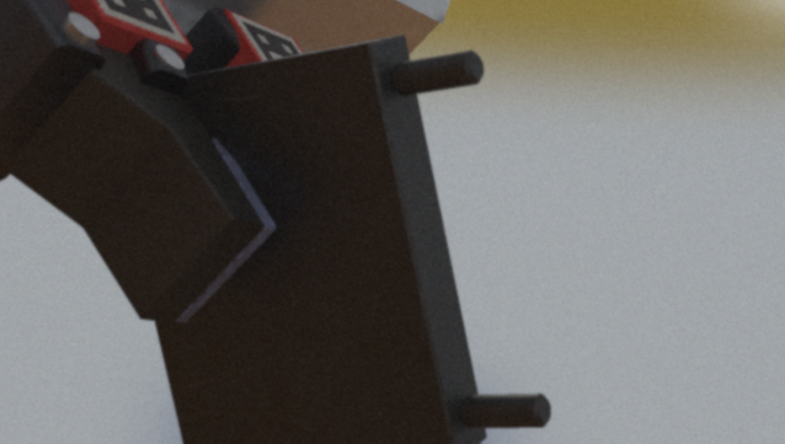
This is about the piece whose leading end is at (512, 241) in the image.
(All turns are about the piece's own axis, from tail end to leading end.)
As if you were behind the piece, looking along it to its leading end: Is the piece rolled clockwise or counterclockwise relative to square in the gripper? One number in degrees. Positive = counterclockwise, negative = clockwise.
-23
